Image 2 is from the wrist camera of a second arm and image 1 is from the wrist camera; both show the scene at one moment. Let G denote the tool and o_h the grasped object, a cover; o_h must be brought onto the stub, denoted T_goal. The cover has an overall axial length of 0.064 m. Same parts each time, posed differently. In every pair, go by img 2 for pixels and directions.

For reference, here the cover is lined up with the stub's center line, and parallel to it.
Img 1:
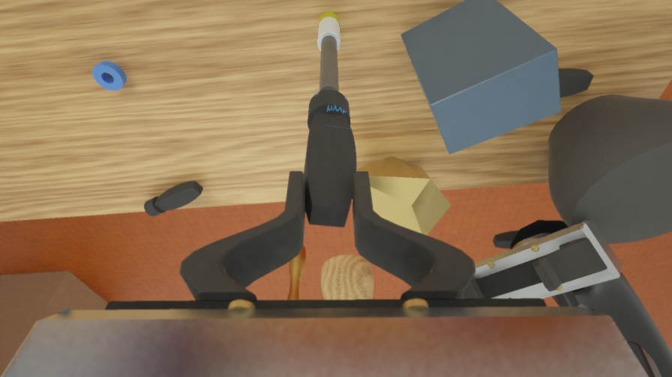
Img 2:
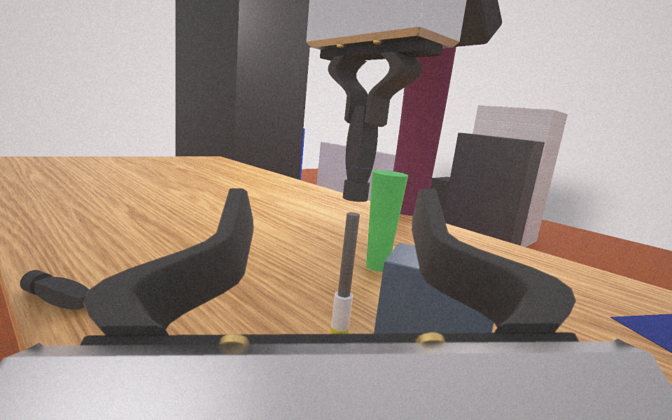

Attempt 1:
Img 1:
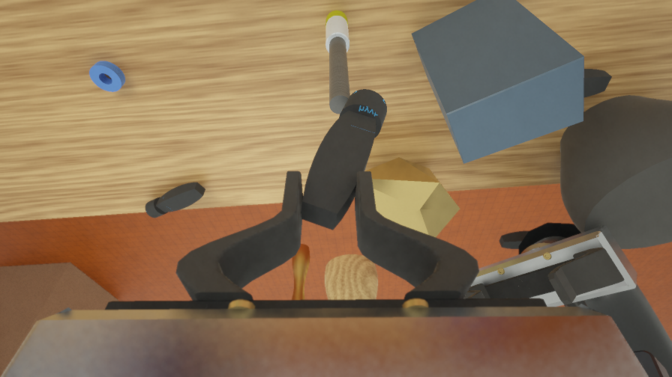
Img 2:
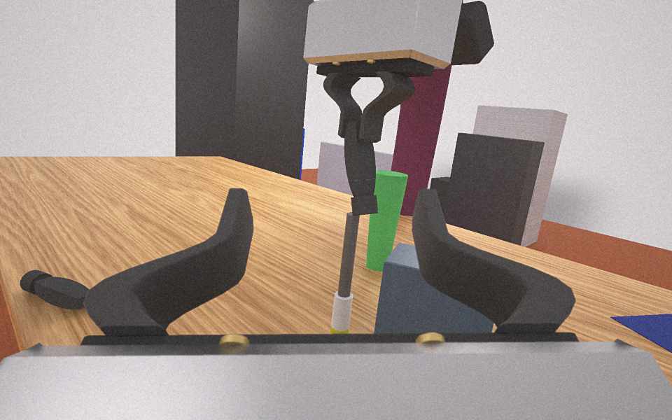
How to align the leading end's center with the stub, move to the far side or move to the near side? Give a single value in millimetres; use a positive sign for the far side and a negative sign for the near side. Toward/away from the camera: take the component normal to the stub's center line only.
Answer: 7.9

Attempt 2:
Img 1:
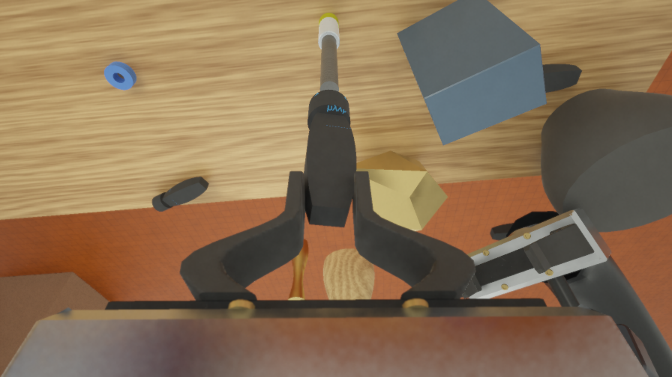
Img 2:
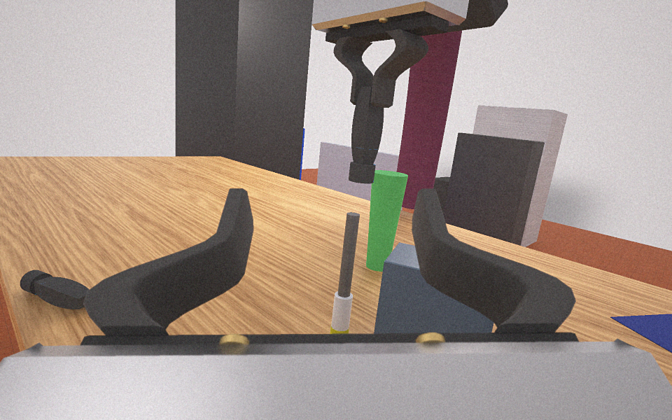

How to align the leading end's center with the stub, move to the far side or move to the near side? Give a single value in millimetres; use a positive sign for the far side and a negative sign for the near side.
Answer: -2.9

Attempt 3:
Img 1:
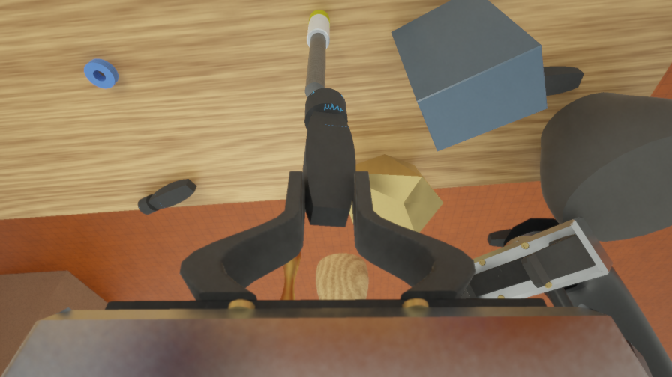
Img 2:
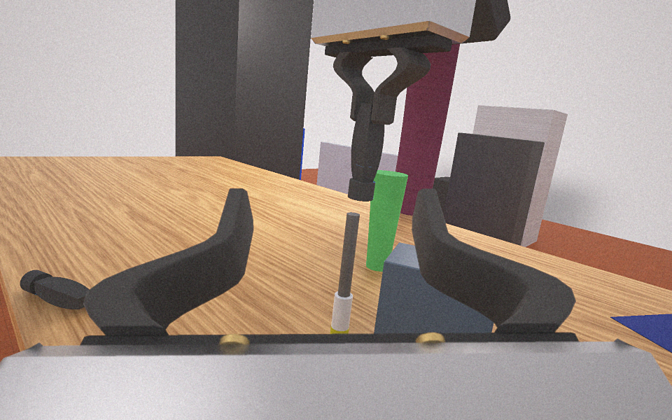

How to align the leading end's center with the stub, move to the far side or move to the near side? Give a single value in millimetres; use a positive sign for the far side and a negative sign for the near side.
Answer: 3.6

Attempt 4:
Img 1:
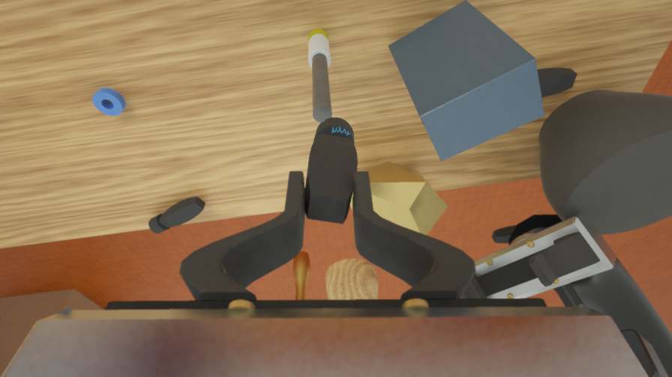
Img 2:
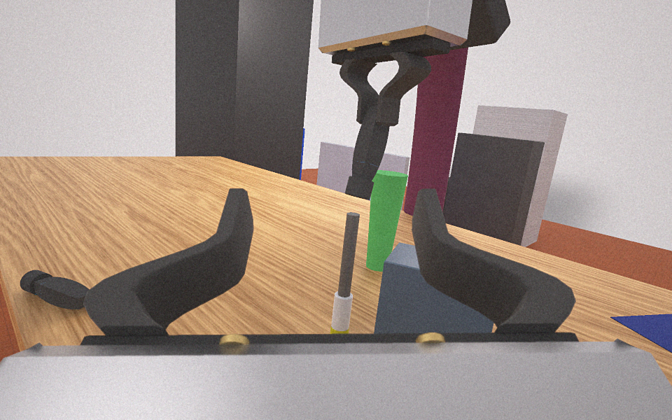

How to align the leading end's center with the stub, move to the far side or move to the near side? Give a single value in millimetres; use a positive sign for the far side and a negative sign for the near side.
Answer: 6.1
